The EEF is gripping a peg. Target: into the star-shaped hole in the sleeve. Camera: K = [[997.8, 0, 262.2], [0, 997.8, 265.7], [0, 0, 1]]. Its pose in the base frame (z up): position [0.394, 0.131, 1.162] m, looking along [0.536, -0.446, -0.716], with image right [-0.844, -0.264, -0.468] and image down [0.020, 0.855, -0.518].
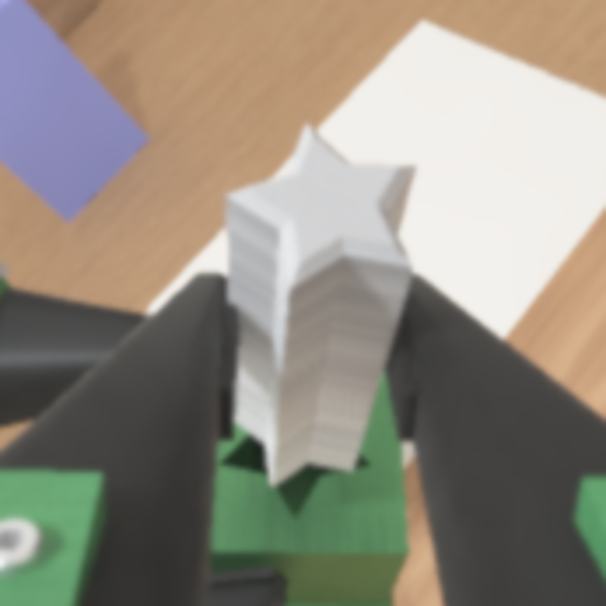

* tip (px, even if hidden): (298, 429)
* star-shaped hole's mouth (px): (294, 441)
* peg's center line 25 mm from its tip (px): (308, 358)
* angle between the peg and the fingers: 58°
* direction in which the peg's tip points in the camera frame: [-0.02, 0.50, 0.86]
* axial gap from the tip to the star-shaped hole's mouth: 11.5 mm
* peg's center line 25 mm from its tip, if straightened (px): (305, 352)
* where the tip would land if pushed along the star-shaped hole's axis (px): (296, 458)
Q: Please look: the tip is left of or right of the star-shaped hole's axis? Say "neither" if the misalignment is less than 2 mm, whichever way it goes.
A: neither
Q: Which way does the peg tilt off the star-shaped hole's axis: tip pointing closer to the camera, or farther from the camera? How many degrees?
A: 2° farther
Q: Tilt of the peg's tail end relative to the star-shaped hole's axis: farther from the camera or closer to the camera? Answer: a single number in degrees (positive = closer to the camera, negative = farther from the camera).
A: 2
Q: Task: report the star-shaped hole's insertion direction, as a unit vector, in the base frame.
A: [0.47, 0.08, -0.88]
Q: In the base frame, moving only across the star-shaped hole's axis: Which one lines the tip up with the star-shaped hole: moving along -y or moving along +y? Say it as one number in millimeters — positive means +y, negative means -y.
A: -2.6
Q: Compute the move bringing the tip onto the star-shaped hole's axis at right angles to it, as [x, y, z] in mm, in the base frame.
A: [0.9, -2.6, 0.3]
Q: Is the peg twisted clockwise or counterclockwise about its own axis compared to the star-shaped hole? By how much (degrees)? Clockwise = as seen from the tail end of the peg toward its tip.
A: 24° clockwise
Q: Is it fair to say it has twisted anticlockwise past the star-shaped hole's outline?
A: No
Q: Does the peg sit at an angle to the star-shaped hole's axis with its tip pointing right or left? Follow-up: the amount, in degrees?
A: 1° left
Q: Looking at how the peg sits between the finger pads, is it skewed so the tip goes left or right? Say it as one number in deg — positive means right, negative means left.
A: -1
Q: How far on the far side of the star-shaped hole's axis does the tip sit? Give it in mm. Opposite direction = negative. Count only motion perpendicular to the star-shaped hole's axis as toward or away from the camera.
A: -2.8
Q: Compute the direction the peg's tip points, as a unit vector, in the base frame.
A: [0.49, 0.05, -0.87]
